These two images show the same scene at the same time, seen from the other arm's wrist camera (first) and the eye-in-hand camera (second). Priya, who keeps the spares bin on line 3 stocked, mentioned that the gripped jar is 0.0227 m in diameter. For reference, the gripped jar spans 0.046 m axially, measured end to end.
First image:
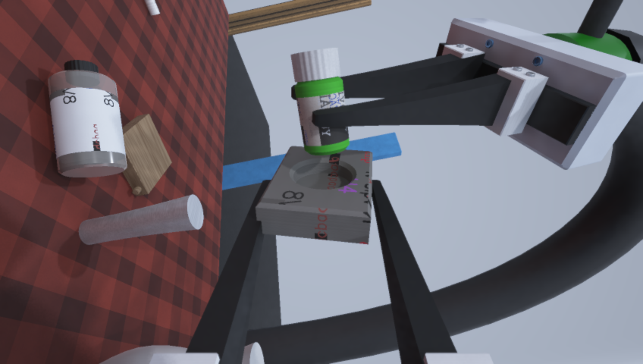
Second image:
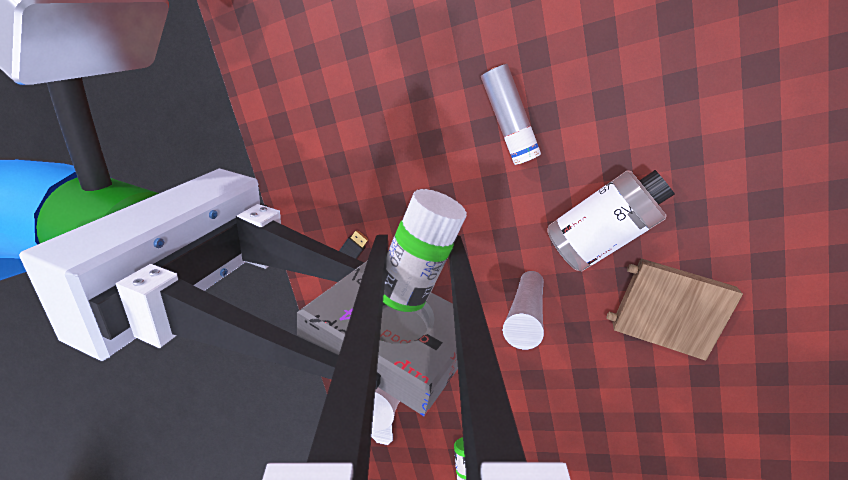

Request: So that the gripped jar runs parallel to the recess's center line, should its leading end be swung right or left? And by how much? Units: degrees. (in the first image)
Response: 8.7° left
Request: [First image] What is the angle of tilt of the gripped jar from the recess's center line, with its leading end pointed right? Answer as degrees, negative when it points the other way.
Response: 8.7
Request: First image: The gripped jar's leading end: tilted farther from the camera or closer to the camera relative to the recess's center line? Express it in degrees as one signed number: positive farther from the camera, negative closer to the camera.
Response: -9.9
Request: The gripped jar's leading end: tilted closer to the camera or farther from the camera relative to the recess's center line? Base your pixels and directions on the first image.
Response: Closer
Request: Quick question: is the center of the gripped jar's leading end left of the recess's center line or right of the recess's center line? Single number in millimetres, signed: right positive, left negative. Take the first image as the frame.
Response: 2.1
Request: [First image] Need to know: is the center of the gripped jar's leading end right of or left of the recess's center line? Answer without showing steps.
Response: Right
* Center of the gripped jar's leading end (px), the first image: (327, 150)
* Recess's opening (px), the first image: (323, 172)
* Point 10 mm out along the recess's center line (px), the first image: (323, 154)
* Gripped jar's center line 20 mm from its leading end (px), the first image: (322, 109)
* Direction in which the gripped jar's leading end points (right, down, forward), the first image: [0.14, 0.93, 0.33]
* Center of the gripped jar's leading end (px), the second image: (398, 296)
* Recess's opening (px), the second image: (395, 314)
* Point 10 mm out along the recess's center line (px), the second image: (398, 297)
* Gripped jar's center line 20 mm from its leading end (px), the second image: (415, 259)
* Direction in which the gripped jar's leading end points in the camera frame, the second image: [-0.36, 0.81, 0.45]
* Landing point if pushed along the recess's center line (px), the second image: (395, 317)
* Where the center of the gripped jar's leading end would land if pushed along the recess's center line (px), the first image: (327, 171)
